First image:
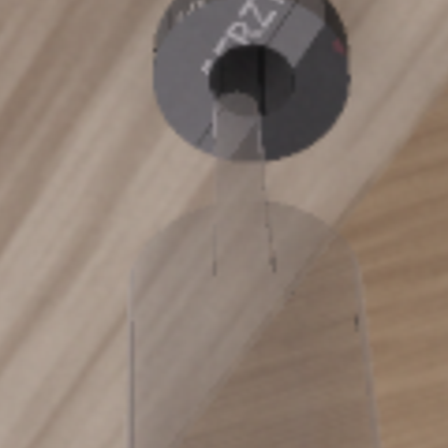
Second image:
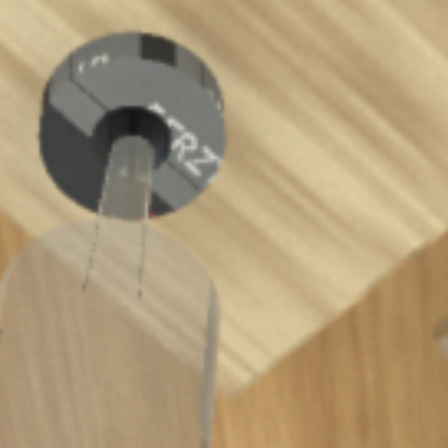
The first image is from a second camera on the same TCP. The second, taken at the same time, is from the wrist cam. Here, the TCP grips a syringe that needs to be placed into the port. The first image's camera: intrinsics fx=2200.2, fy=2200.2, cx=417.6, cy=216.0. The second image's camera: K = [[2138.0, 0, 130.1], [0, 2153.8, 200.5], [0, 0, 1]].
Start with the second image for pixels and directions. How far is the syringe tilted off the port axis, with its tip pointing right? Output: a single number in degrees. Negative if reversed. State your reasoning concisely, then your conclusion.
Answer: Tip at (132, 153)
30 mm back along its center line: (100, 368)
If it were straight, that would be at (127, 364)
The difference has a component of 26.8 px left
At about 13.45 px/mm, that's 26.8 / 13.45 = 2.0 mm
Its back end leans asin(2.0 / 30) = 4° that way, so its tip points right
=> 4

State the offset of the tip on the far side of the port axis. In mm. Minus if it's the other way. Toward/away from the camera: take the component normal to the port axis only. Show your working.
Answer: The second image: tip at (132, 153), port at (131, 141)
The first image: tip at (235, 110), port at (251, 80)
Let g be the gap along the axis, d the offset away from the second image's camera, and s the offset to the right in the second image
s ≈ 0.1 mm
In the second image it looks 1.1 mm out along the axis: 0.51 g + 0.86 d = 1.1
In the first image it looks 2.4 mm out along the axis: 0.52 g - 0.18 d - 0.84 s = 2.4
Solving: g = 4.3 mm, d = -1.3 mm
=> -1.3

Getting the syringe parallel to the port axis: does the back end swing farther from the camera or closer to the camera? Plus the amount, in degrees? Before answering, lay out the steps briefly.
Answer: If it were straight, the syringe would be seen about 31° from end-on
It's seen about 32° from end-on
Its back end leans 32 - 31 = 1° farther from the camera, so its tip points closer to the camera
=> 1° closer
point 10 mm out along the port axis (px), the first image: (252, 145)
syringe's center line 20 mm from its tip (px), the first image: (244, 265)
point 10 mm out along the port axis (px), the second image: (130, 202)
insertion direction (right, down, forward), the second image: [0.01, -0.54, 0.84]
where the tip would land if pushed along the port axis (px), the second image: (133, 127)
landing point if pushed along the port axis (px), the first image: (235, 83)
